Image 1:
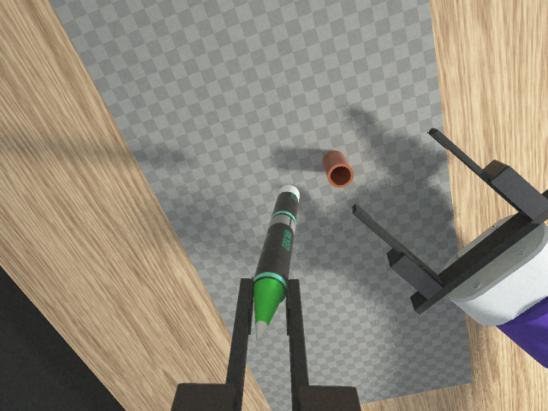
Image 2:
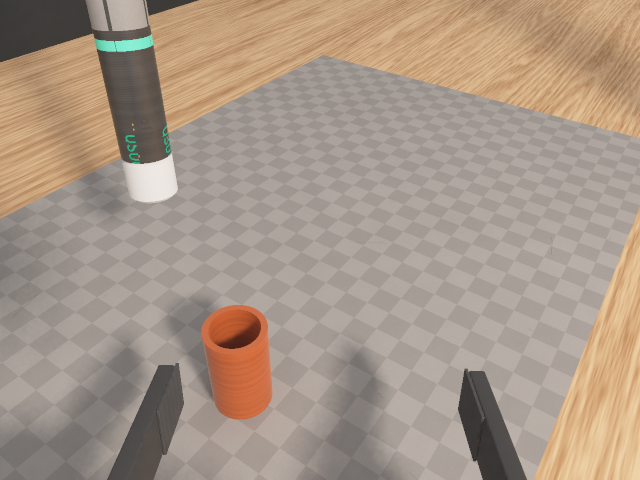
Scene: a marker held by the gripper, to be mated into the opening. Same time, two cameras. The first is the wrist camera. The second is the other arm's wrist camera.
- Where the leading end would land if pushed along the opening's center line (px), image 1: [287, 179]
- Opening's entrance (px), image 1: [340, 176]
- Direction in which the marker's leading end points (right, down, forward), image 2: [0.01, 0.84, 0.54]
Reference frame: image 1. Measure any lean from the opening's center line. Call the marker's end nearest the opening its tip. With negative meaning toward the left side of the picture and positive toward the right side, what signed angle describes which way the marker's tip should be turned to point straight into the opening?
-5°
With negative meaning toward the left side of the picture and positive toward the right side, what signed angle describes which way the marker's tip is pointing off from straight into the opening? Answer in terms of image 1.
+5°
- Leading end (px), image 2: [154, 194]
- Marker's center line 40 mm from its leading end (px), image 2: [126, 52]
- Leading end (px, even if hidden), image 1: [289, 194]
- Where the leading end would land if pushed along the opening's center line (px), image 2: [169, 261]
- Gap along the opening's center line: 26 mm
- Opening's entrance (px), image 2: [234, 328]
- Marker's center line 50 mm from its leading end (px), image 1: [281, 229]
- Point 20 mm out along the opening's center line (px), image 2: [228, 276]
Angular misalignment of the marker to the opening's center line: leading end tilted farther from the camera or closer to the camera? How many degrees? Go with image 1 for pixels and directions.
Farther, 5°
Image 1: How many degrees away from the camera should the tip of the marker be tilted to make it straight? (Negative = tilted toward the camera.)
-5°
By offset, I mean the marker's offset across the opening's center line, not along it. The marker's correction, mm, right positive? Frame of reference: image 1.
37 mm
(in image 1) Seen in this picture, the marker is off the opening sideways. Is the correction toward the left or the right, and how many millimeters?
Toward the right, 37 mm
